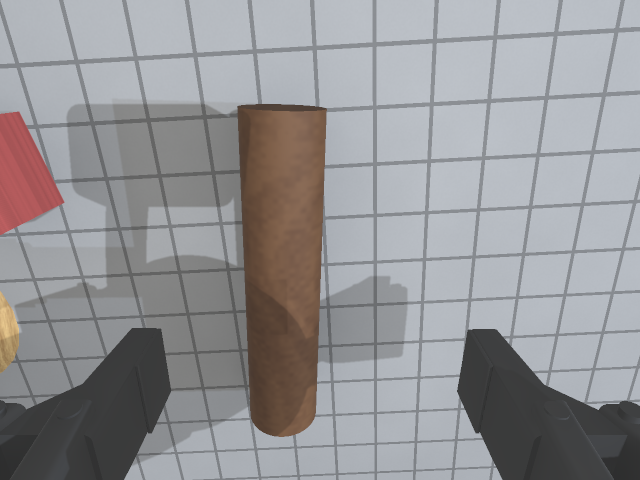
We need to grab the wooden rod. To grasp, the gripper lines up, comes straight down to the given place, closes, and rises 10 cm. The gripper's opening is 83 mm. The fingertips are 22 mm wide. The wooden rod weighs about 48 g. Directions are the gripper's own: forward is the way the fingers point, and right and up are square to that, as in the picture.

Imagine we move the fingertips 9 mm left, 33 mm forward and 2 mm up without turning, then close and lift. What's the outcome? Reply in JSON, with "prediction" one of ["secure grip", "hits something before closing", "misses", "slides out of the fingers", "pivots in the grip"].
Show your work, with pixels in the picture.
Open fingertips: (171, 296) and (406, 297)
Their height above the table: 25 mm
Way in: clear.
The fingers overlap it by 3 mm from their tips.
They meet a corner or a slope.
That's too steep for friction to hold.
Answer: {"prediction": "slides out of the fingers"}
